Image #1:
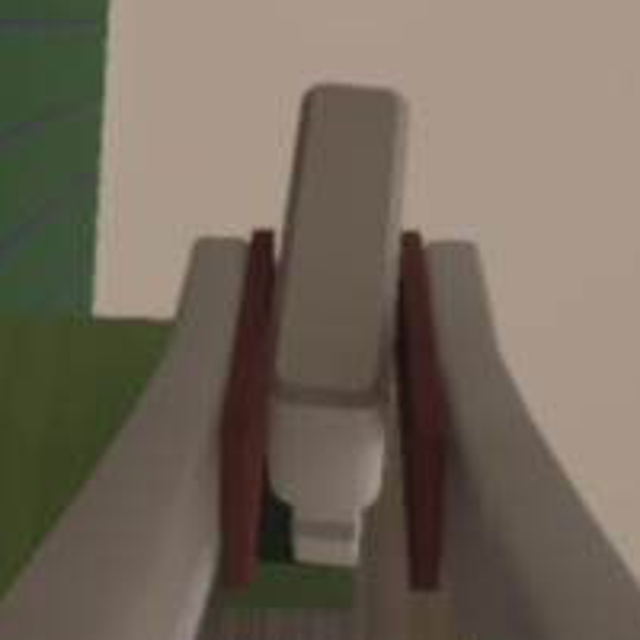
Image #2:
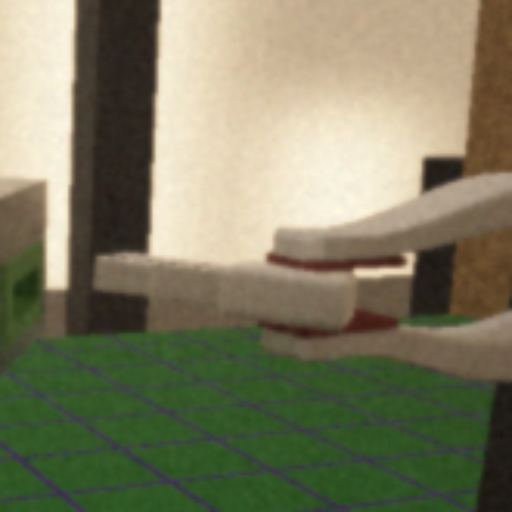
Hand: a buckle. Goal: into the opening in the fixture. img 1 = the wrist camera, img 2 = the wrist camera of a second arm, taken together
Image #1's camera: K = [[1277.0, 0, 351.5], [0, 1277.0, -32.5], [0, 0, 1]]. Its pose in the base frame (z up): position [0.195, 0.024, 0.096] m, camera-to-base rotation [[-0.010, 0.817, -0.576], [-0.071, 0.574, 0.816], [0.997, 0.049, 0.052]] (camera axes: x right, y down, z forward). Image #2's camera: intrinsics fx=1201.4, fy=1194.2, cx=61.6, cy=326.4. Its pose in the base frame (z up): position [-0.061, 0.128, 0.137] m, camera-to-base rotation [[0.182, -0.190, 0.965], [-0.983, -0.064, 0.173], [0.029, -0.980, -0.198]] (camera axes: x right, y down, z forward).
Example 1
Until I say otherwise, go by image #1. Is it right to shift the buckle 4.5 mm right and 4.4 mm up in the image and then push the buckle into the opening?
Not yet. That move goes the wrong way. Swing the buckle's rear end 3° right and 8° down in the image, pivoting on its tip. Roll it 5° counterclockwise, as seen from its rear end. Shift the buckle 4.5 mm left and 4.4 mm up in the image. Then slide it straight in.
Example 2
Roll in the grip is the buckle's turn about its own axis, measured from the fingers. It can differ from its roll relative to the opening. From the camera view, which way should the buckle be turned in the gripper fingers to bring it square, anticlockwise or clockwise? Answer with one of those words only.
anticlockwise
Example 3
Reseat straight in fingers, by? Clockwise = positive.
-5°
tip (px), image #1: (336, 452)
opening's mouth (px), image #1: (289, 444)
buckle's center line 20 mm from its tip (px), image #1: (338, 365)
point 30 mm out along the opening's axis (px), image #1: (299, 362)
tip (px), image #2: (109, 269)
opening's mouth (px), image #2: (26, 292)
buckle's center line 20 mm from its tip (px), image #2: (214, 283)
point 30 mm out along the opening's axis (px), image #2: (187, 301)
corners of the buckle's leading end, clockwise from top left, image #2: (96, 256), (125, 252), (122, 282), (92, 289)
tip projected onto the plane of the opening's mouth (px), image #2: (31, 265)
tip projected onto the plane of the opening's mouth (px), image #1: (328, 486)
